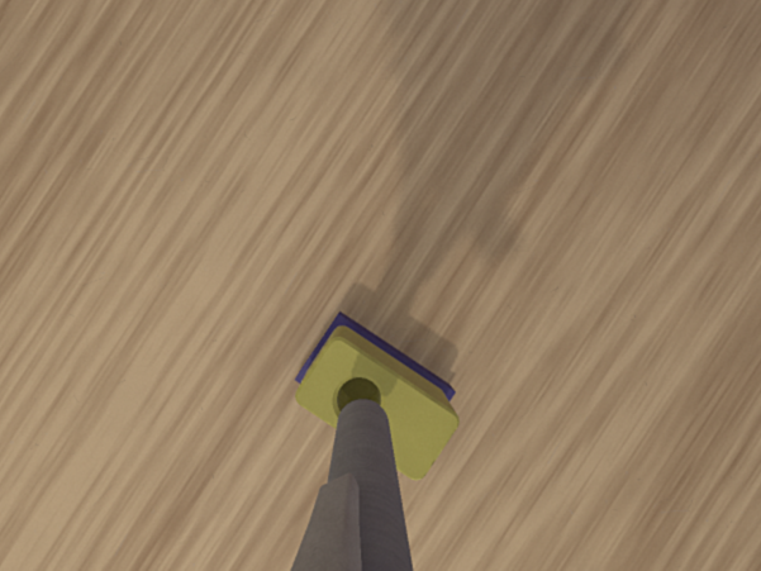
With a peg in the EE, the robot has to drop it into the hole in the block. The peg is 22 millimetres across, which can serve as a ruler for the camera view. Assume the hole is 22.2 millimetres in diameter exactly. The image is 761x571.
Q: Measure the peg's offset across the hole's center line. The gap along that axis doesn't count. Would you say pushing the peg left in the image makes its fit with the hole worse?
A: No

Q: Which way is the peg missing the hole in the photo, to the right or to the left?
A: It's missing it to the right.

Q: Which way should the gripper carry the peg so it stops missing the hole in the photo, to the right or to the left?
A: It should carry it to the left.
